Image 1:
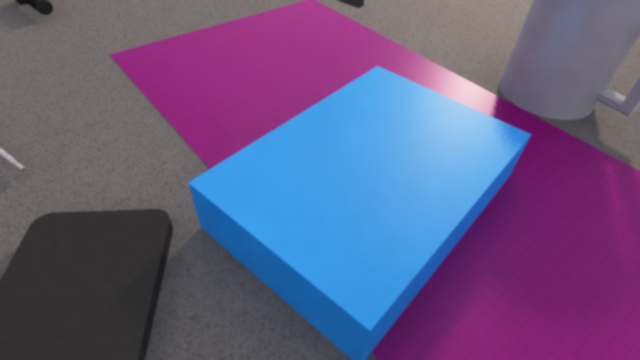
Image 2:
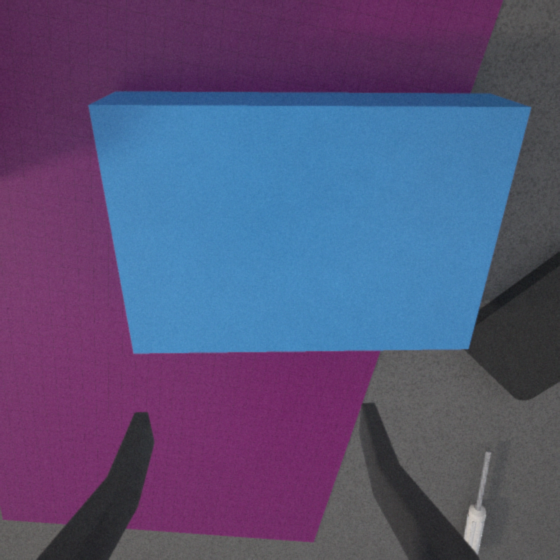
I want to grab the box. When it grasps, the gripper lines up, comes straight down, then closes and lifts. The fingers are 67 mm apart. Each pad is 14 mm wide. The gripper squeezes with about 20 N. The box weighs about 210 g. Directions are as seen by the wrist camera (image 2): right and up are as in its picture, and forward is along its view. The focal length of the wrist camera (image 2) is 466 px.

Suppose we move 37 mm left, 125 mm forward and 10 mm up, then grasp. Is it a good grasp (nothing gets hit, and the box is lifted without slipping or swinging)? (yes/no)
no

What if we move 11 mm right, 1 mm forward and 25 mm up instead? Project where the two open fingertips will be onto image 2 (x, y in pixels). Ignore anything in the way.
(186, 349) and (392, 341)

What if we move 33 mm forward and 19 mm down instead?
(174, 450) and (345, 442)

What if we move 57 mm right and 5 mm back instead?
(332, 432) and (545, 423)

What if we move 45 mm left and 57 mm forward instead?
(85, 387) and (237, 381)

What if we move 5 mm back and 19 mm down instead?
(147, 494) and (362, 485)

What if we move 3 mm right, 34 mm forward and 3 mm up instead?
(183, 394) and (353, 387)

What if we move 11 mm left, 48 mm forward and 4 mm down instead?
(157, 400) and (315, 394)
